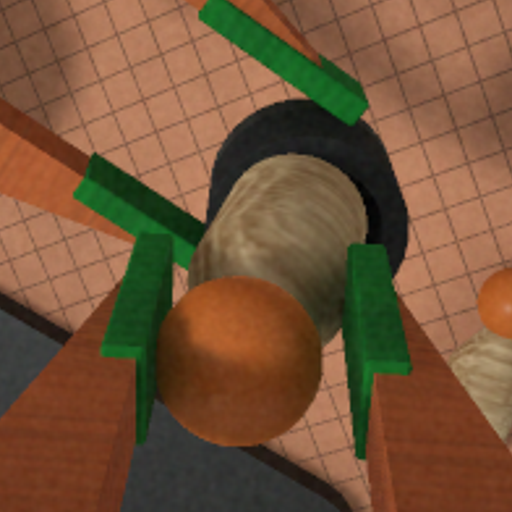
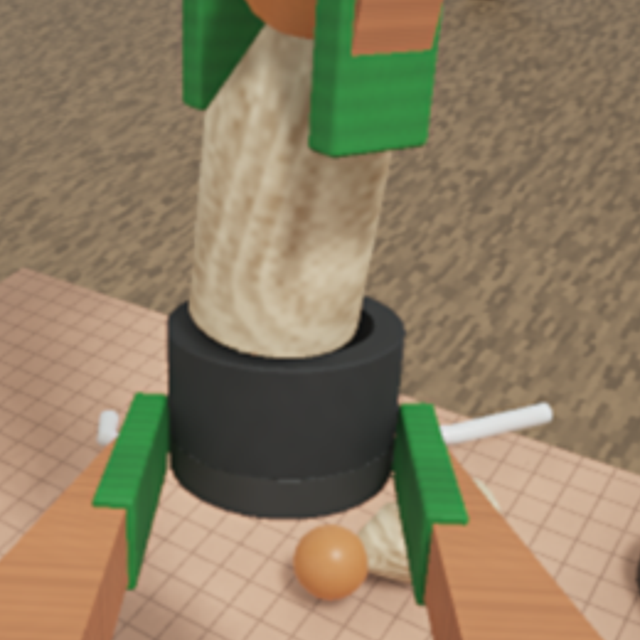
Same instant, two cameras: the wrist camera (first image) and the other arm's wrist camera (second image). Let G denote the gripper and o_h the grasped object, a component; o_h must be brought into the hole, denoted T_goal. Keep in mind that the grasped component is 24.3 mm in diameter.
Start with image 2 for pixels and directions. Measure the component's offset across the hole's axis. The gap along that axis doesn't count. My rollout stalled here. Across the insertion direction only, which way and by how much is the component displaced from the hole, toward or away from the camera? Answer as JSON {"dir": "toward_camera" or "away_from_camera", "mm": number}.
{"dir": "toward_camera", "mm": 4}
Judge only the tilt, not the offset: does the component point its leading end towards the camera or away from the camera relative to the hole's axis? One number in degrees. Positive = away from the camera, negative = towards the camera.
+9
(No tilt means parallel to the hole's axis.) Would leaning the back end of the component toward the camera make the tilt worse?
Yes
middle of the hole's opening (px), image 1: (306, 235)
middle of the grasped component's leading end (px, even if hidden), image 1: (295, 221)
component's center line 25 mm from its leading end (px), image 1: (270, 282)
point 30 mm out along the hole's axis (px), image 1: (314, 314)
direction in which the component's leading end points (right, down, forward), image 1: [0.25, -0.40, 0.88]
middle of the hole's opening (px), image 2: (284, 320)
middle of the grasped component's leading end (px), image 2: (272, 314)
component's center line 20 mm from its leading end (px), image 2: (291, 183)
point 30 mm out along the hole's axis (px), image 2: (291, 112)
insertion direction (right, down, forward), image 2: [0.01, 0.89, 0.46]
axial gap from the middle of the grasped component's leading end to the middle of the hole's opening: 2 mm
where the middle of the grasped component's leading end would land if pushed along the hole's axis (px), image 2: (272, 329)
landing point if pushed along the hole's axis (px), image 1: (295, 215)
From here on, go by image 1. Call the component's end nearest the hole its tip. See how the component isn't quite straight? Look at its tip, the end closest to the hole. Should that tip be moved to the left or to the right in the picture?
Left
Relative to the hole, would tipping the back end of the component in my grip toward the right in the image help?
Yes
